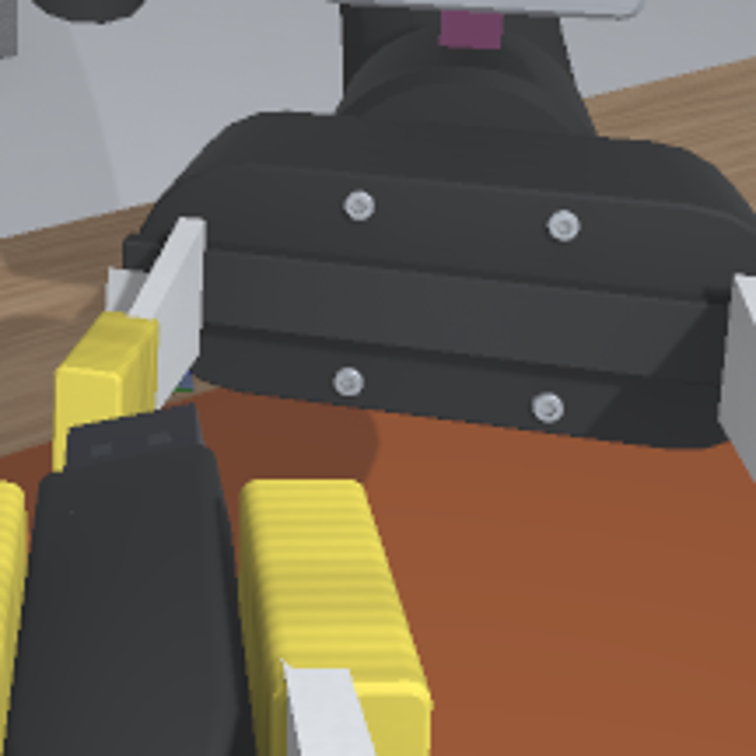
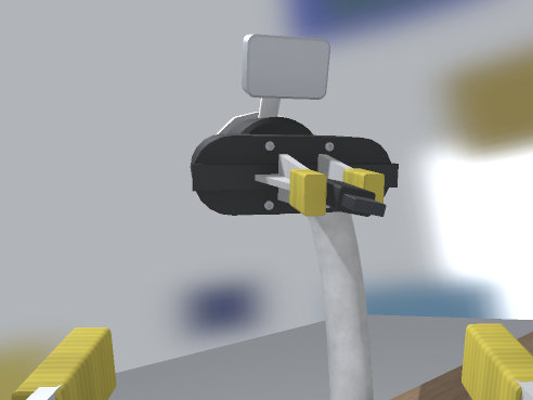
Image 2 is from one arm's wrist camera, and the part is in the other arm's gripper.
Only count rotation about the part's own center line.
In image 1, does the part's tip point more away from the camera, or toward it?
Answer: Away
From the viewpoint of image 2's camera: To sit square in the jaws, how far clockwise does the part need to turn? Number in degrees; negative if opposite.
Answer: -12
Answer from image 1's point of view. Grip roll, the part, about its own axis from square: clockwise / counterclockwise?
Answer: Counterclockwise
